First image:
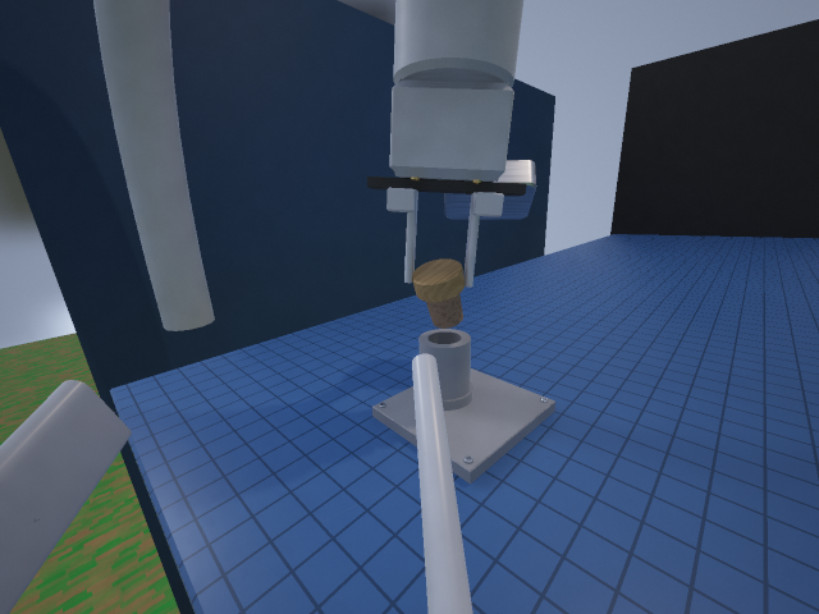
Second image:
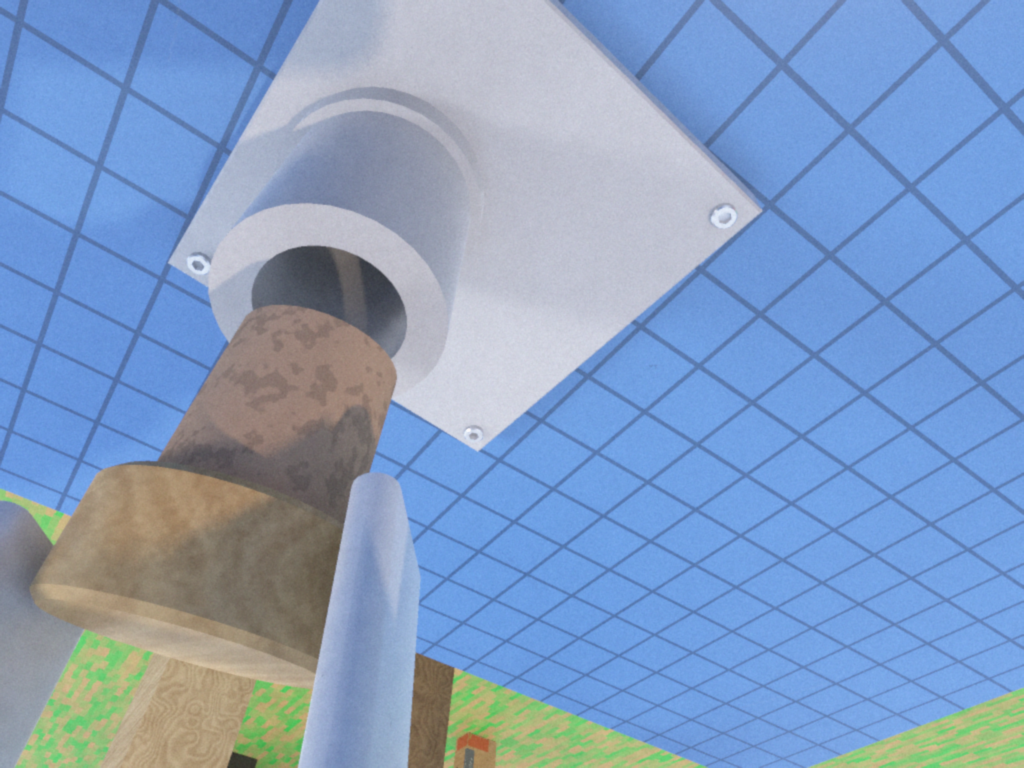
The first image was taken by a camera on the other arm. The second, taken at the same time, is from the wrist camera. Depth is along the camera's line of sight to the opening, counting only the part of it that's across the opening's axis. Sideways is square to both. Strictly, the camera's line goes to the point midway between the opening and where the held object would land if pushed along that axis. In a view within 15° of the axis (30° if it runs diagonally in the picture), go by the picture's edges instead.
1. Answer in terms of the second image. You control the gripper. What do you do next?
Tilt the held stopper's rear end 20° towards the camera, pivoting on its tip. Move the held stopper 1 mm left and 3 mm away from the camera. Then guide it straight in.
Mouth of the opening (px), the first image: x=444, y=337
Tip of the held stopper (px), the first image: x=447, y=318
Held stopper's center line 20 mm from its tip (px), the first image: x=441, y=294
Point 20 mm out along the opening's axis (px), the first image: x=444, y=309
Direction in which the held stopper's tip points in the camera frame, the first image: [0.24, 0.80, 0.54]
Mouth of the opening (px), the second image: x=329, y=315
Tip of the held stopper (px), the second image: x=319, y=357
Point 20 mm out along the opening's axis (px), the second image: x=290, y=403
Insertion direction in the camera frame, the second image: [0.04, -0.64, 0.77]
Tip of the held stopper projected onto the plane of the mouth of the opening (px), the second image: x=342, y=304
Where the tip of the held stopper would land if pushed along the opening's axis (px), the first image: x=448, y=336

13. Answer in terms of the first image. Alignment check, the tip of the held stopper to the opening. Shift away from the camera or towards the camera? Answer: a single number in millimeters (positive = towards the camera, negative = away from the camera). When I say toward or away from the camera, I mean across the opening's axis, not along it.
2

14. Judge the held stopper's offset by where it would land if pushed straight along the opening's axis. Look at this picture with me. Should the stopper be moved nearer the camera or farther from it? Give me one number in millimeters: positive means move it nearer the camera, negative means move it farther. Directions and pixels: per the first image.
+2 mm

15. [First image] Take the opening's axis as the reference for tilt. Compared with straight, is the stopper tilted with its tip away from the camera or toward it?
It's tilted with its tip away from the camera.
